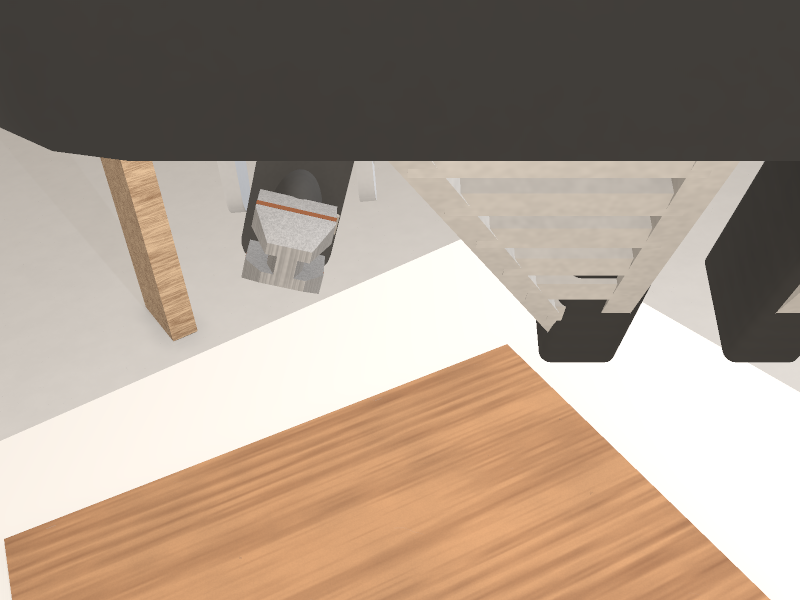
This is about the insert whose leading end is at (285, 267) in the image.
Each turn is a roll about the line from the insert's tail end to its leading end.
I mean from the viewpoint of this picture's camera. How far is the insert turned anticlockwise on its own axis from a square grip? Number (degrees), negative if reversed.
-20
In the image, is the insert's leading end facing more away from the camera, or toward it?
Toward
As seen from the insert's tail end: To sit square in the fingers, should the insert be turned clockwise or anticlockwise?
Clockwise
